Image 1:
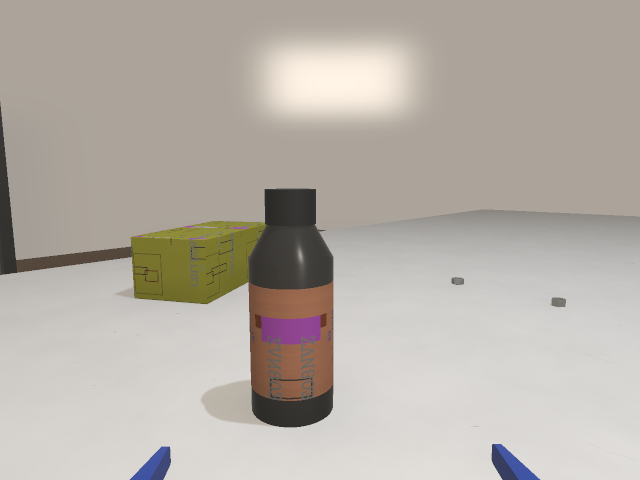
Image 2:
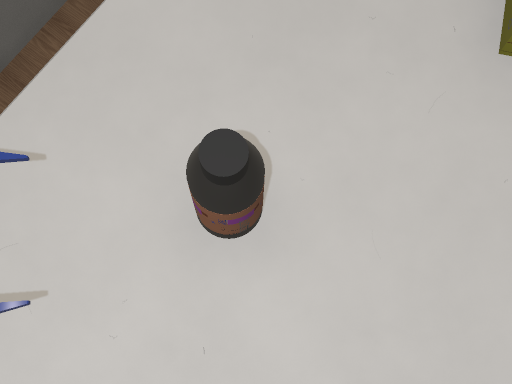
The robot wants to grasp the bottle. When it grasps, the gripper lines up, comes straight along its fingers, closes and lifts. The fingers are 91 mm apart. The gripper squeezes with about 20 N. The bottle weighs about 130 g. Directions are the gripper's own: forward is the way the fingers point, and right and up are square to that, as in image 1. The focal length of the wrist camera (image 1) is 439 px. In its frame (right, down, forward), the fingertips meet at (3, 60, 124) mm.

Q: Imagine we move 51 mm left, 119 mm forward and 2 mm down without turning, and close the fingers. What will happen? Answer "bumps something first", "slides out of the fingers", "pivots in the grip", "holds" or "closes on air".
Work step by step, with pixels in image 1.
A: Open fingertips: (148, 324) and (313, 323)
Their height above the table: 52 mm
Way in: a finger hits the bottle at (314, 326).
Answer: bumps something first
